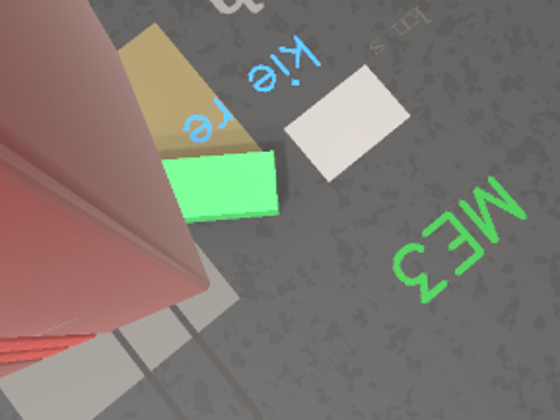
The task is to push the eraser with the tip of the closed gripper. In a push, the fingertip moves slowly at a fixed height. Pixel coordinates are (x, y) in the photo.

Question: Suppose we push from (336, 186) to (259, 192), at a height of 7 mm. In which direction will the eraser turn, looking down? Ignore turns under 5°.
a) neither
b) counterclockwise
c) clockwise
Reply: a
